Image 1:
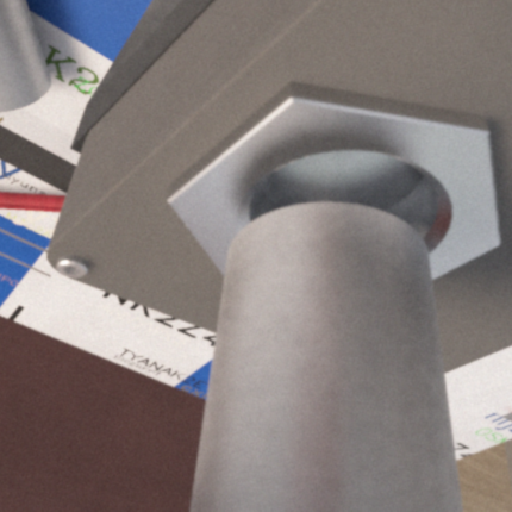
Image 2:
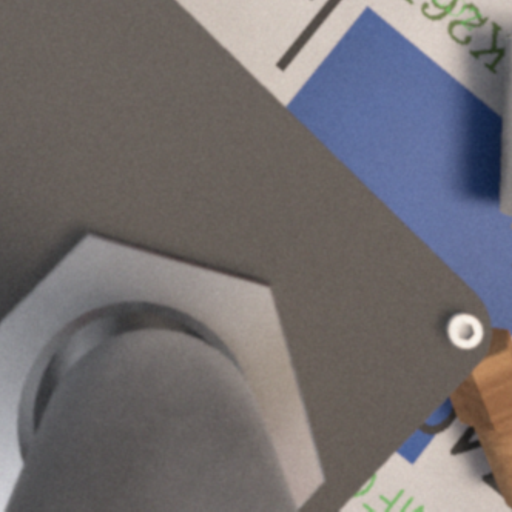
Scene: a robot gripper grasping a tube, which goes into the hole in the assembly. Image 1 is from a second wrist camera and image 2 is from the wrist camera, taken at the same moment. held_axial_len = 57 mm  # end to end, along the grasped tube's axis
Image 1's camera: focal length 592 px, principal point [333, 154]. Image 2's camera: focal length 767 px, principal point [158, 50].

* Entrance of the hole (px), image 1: [344, 225]
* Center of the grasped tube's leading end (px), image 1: [328, 265]
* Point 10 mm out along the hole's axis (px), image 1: [348, 277]
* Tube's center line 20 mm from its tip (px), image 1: [327, 393]
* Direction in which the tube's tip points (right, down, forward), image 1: [0.00, -0.72, 0.69]
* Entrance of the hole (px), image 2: [135, 424]
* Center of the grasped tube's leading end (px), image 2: [153, 445]
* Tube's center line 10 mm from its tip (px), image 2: [152, 477]
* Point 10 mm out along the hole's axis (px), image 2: [130, 451]
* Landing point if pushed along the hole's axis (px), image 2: [156, 425]
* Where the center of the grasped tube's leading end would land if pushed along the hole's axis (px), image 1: [326, 225]
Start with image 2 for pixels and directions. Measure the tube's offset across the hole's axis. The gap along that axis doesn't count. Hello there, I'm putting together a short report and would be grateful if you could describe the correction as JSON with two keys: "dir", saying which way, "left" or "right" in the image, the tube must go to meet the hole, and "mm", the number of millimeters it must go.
{"dir": "left", "mm": 3.0}
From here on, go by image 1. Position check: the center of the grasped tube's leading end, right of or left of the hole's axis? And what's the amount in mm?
3.0 mm left
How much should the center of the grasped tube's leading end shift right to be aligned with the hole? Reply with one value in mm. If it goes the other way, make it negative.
3.0
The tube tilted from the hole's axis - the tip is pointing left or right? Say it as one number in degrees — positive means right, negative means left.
3
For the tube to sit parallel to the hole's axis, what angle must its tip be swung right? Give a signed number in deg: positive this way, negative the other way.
-3
